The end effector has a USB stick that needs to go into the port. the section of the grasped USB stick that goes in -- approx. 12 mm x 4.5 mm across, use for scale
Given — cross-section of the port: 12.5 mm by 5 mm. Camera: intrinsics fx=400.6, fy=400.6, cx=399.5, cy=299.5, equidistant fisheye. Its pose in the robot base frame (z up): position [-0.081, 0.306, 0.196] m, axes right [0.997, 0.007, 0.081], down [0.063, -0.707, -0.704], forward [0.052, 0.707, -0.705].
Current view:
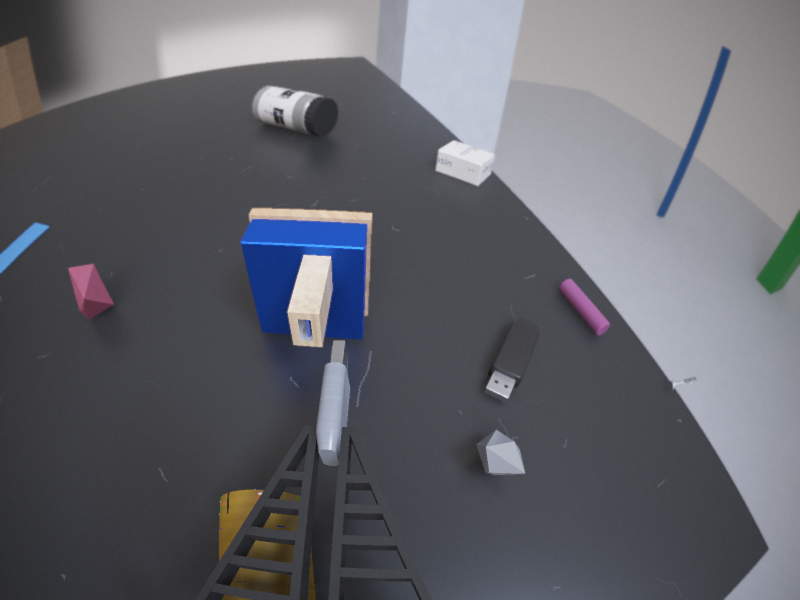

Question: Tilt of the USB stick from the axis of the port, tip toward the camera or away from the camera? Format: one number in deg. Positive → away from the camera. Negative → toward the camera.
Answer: 0.3
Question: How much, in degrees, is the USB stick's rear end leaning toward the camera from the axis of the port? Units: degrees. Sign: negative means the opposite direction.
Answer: 0.3
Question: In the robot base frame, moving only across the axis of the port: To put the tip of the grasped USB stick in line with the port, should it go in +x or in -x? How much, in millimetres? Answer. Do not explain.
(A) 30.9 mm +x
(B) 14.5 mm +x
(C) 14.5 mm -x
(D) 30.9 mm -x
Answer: C
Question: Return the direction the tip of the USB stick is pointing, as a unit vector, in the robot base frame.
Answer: [-0.01, 1.00, 0.00]
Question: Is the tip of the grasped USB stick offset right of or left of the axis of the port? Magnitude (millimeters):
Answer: right, 14.5 mm
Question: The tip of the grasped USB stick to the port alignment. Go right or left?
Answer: left
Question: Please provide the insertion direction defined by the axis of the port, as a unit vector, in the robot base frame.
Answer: [0.00, 1.00, 0.00]
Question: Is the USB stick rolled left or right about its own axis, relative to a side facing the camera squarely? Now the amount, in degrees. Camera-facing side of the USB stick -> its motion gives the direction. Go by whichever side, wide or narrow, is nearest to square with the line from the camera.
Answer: left, 10.6 degrees
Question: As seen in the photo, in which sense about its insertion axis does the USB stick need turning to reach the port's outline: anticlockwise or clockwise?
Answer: clockwise
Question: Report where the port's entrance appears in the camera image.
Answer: (305, 330)
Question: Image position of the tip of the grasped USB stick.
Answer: (341, 350)
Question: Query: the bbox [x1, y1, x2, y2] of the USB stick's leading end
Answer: [333, 340, 348, 360]
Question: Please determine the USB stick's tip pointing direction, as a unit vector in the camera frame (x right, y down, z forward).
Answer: [0.00, -0.71, 0.71]
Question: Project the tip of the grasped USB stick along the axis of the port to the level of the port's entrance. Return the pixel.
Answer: (342, 335)
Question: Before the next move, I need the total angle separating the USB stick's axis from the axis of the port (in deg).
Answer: 0.5 degrees
